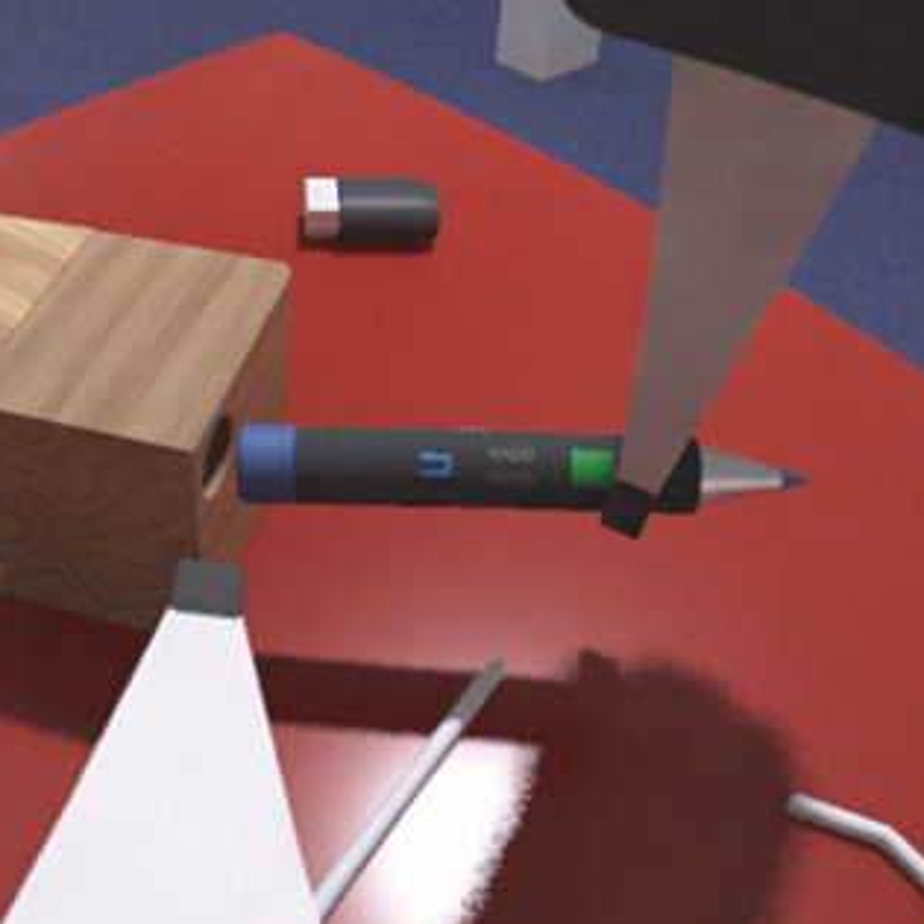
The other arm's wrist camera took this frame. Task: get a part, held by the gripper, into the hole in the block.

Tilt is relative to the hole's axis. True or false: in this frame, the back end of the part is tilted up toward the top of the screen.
True
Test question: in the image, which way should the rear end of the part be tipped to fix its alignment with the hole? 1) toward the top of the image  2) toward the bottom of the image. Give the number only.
2
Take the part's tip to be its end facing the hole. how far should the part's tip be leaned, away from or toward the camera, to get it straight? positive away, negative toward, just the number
+7°
